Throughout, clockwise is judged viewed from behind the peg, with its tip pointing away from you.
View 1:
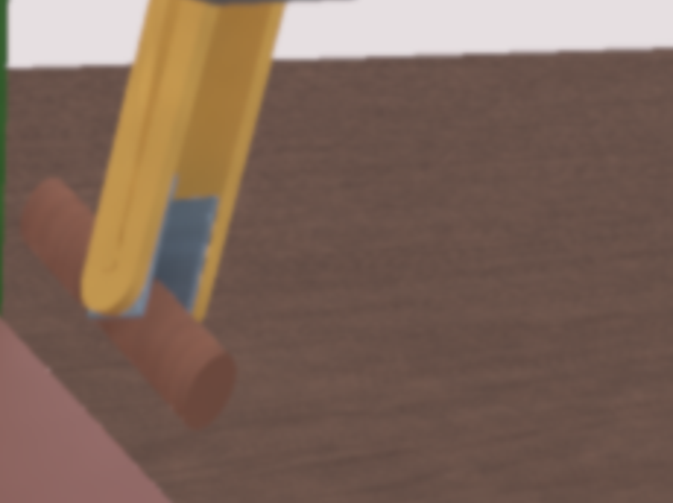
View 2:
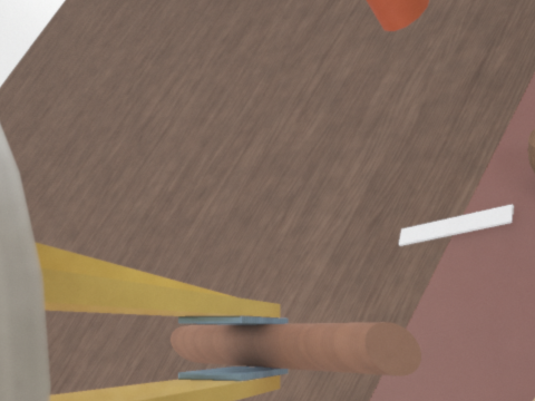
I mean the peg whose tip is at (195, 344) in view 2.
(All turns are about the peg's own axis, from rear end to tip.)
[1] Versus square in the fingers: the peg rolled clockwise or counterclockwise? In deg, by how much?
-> clockwise, 17 deg
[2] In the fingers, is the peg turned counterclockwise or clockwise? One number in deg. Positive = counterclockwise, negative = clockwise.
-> -17
